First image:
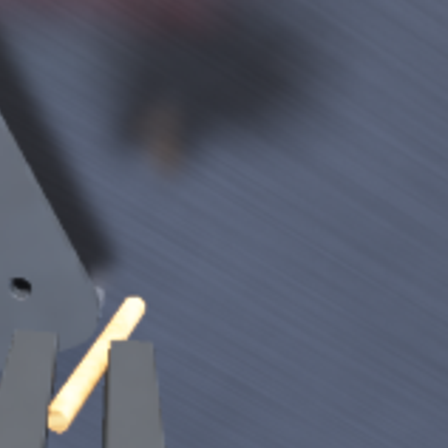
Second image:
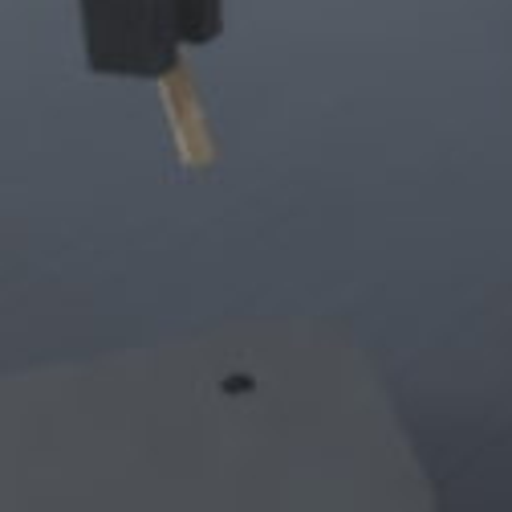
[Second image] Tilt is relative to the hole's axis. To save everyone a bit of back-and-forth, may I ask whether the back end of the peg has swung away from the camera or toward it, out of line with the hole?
Toward

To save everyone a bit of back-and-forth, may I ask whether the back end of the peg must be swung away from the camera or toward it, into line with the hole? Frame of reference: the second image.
Away

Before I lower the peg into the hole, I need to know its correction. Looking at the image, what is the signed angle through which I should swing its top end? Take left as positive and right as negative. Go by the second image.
-6°

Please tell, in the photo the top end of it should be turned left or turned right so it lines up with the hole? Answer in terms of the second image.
right

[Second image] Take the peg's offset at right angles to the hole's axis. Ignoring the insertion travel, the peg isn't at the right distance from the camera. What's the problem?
It's too far from the camera.

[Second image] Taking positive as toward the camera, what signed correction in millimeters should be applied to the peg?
+35.4 mm

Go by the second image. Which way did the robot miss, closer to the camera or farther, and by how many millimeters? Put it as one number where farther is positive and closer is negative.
+35.4 mm
